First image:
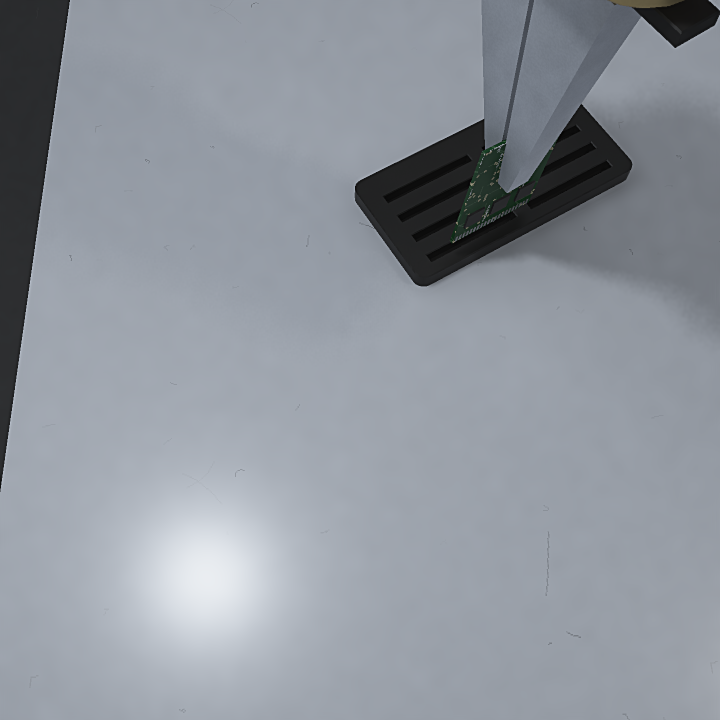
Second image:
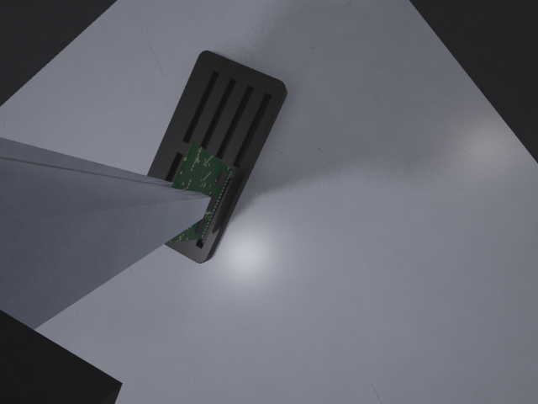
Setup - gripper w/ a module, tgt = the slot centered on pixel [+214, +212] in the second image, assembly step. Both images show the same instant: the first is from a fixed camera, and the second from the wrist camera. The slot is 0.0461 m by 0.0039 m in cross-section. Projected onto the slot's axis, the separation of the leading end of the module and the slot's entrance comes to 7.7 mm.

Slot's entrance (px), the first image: (472, 235)
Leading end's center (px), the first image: (489, 221)
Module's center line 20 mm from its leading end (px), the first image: (500, 194)
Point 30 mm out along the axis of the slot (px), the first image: (481, 196)
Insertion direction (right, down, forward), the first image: [-0.02, 0.42, 0.91]
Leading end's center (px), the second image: (216, 203)
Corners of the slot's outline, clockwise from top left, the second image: (227, 177), (232, 179), (201, 248), (196, 245)
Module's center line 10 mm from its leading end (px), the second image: (211, 202)
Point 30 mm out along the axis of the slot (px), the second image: (192, 214)
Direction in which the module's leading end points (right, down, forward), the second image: [0.14, 0.08, 0.99]
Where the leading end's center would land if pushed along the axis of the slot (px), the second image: (221, 203)
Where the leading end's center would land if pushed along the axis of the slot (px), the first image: (487, 231)
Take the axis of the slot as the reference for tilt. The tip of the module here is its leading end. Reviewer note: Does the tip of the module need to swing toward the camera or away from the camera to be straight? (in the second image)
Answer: The tip needs to swing 4.2° toward the camera.
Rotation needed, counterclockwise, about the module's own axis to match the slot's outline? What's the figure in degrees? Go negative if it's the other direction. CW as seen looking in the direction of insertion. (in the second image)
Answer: -3.2
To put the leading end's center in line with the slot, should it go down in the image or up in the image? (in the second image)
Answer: Down
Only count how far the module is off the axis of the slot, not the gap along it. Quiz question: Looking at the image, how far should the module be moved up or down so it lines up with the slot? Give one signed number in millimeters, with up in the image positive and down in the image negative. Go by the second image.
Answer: -5 mm
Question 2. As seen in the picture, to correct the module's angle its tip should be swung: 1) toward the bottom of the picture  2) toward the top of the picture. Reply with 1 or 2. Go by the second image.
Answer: 2
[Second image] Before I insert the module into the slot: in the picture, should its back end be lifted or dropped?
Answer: Dropped
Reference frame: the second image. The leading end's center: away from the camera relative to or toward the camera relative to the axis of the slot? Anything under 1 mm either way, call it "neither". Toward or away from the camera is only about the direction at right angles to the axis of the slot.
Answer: Toward
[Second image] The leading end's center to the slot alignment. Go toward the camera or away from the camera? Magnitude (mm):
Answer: Away, 5 mm
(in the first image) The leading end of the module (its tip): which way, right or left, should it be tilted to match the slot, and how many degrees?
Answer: Right, 5.3°
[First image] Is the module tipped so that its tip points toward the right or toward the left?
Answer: Its tip points toward the left.
